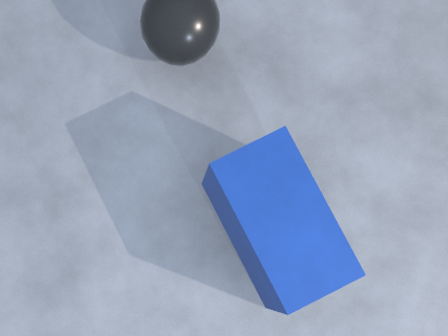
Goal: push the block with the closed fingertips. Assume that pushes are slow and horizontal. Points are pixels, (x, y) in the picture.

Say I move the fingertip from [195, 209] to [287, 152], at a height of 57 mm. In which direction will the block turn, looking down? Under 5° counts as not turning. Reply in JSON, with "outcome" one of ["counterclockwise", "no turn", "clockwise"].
{"outcome": "clockwise"}
